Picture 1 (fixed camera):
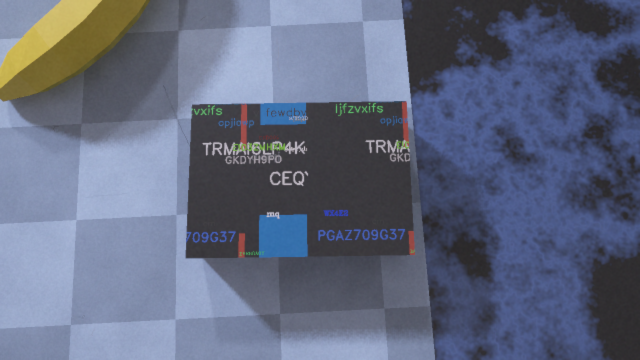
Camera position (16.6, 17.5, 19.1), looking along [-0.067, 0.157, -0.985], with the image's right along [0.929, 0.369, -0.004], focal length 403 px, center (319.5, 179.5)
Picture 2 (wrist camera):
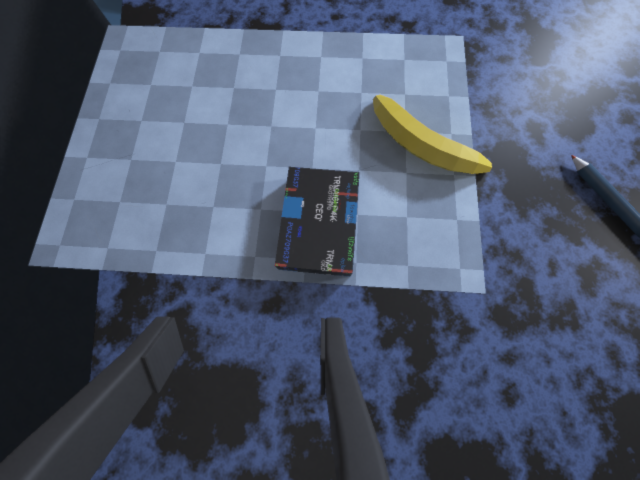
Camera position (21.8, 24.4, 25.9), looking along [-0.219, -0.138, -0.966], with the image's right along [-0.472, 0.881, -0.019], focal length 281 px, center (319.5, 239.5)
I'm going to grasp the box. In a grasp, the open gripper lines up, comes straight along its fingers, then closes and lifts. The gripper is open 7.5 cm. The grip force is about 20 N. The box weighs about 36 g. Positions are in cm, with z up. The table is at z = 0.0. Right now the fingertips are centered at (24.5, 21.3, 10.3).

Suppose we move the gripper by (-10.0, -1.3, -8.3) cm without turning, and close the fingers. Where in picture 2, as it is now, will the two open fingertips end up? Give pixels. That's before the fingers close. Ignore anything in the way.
(278, 217) and (362, 217)

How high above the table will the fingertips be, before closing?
2.0 cm

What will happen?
It's held firmly, and lifts cleanly.

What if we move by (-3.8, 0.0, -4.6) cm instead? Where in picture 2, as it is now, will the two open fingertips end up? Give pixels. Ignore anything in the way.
(242, 280) and (347, 280)

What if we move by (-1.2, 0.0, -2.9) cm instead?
(212, 314) and (330, 315)

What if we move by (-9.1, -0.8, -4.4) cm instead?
(270, 212) and (369, 212)

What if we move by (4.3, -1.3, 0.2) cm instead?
(106, 401) and (256, 403)

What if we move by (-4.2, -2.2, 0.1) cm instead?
(190, 247) and (322, 247)

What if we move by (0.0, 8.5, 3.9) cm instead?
(319, 459) and (533, 463)

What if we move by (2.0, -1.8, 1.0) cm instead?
(113, 355) and (267, 356)

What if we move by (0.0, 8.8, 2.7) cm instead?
(327, 449) and (519, 452)
